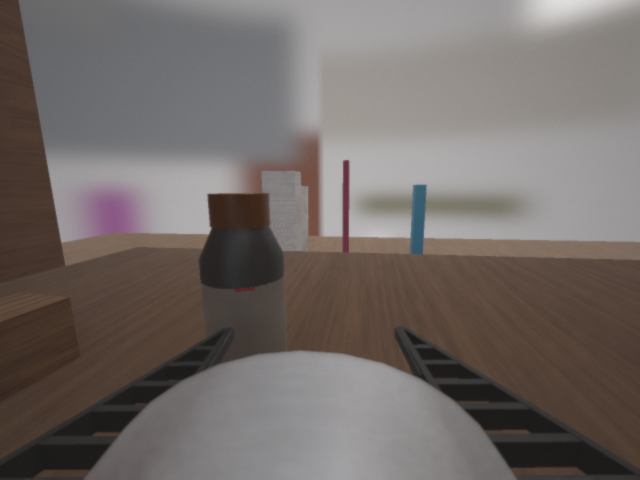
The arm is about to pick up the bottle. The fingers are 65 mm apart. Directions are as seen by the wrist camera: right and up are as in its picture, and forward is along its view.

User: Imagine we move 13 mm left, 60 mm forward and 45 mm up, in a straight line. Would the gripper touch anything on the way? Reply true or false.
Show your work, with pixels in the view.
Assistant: Path of the gripper's tip: (314, 331) to (294, 226)
Height above the table: 45 mm to 78 mm
After 10 mm, a finger hits the bottle at (235, 308).
Answer: true
